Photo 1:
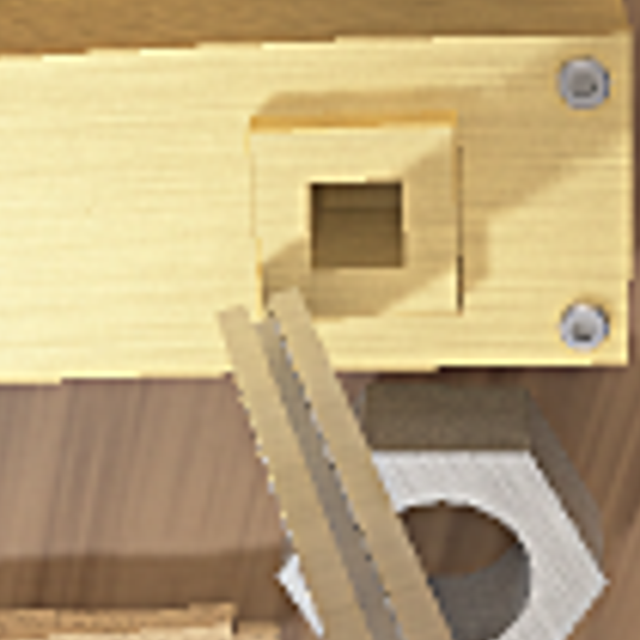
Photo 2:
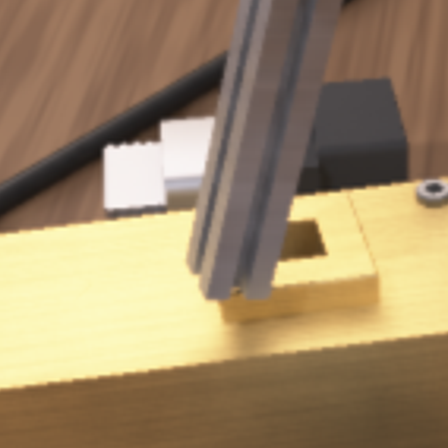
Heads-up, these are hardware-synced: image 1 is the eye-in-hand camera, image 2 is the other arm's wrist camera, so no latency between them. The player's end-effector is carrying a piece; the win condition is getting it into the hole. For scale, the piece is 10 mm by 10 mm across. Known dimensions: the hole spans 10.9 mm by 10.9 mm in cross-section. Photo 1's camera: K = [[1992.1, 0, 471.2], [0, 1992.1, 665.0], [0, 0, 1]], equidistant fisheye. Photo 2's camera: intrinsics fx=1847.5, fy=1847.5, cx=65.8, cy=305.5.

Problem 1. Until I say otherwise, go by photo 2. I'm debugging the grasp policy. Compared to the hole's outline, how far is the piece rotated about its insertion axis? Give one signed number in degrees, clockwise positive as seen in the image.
-11°
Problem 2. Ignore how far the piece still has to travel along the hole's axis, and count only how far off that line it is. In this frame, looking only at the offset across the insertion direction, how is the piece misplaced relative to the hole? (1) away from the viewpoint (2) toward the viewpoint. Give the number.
2
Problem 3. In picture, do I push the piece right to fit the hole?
Yes
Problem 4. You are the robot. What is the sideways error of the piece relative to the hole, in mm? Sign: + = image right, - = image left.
-9 mm
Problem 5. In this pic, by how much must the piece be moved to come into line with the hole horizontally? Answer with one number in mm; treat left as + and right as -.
-9 mm
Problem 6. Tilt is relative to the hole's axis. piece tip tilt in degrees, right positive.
-14
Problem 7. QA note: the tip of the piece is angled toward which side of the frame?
Left
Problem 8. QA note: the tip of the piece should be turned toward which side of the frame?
Right
